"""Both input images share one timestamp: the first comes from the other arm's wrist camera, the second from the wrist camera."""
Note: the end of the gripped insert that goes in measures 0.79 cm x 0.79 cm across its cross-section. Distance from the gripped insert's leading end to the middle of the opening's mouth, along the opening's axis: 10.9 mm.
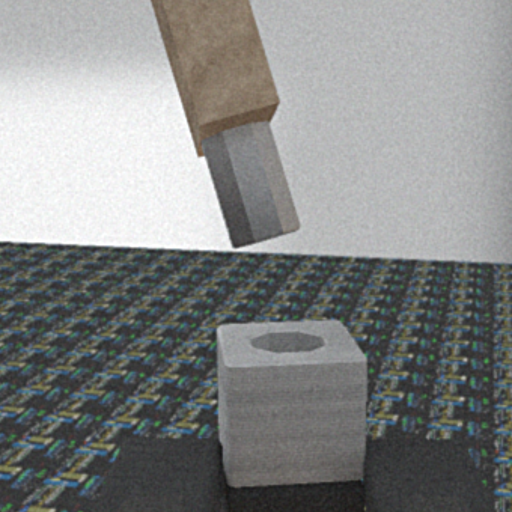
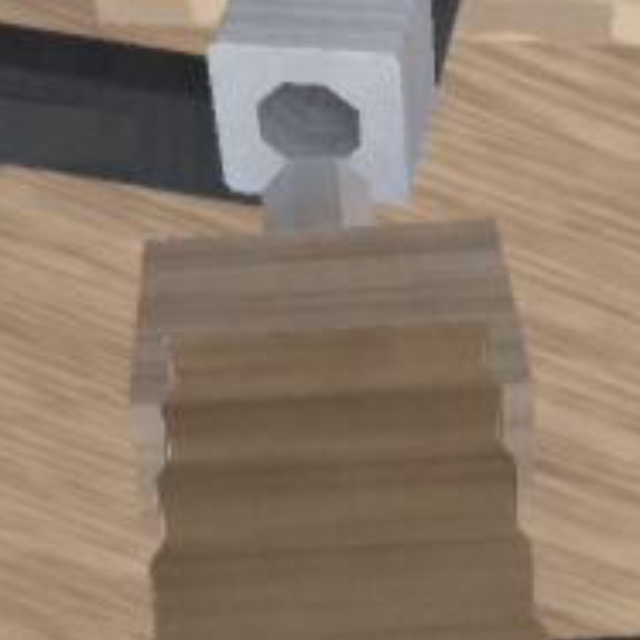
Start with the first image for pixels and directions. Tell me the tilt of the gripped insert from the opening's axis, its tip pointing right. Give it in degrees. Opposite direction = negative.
+16
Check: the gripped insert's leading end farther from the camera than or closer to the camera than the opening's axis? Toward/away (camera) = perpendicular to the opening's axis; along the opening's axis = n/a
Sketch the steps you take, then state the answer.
The first image: tip at [266, 239], opening at [287, 339]
The second image: tip at [317, 203], opening at [307, 128]
Let g be the gap along the axis, d the offset away from the first image's camera, and s the offset to the right in the first image
s ≈ -2.3 mm
In the first image it looks 11.3 mm out along the axis: 0.95 g + 0.3 d = 11.3
In the second image it looks 2.4 mm across the axis (right is positive): 0.98 d + 0.2 s = 2.4
Solving: g = 11.0 mm, d = 2.9 mm
Answer: Farther
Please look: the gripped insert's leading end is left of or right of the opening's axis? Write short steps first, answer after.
Tip at [266, 239], opening at [287, 339]
Gap along the axis ≈ 10.9 mm
Pushed straight in, it lands at [267, 332]
Its miss has a component of 20.4 px left
Scale that way ≈ 8.77 px/mm
Offset = 20.4 / 8.77 = 2.3 mm
Answer: Left
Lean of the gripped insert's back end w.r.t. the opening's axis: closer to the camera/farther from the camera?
Farther
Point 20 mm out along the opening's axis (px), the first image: [287, 162]
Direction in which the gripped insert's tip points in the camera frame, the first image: [0.29, 0.96, -0.05]
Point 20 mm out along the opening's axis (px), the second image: [249, 302]
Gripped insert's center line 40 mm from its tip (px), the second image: [336, 508]
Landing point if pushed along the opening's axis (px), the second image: [346, 111]
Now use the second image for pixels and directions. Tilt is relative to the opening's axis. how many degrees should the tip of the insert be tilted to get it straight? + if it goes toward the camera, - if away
+19°
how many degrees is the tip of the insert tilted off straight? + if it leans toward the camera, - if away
-19°
